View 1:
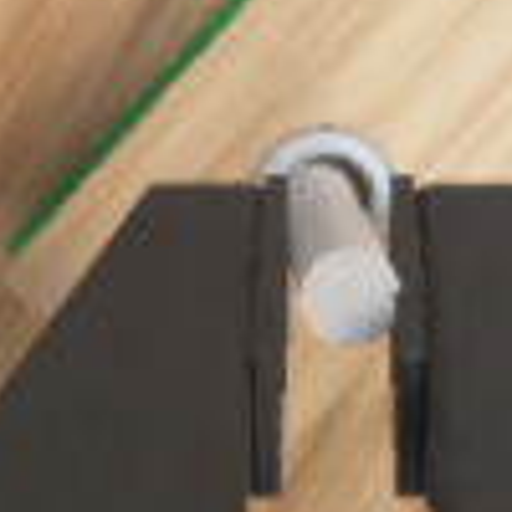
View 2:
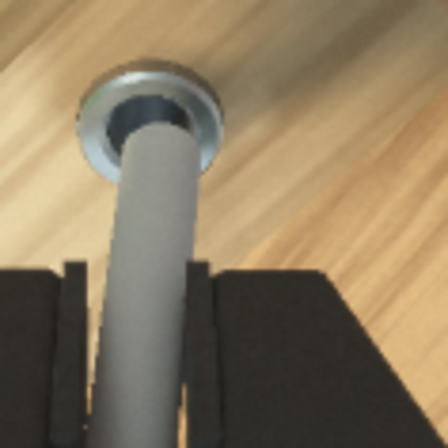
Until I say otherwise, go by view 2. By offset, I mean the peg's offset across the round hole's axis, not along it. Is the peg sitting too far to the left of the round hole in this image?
No

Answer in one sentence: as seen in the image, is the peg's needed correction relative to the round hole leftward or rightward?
Its needed correction is leftward.

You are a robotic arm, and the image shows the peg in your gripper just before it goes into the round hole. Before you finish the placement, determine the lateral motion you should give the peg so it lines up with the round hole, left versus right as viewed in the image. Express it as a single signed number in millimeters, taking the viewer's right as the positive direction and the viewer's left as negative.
-1 mm

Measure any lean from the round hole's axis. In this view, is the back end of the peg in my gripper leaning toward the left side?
Yes

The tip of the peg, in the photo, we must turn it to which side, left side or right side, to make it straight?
left
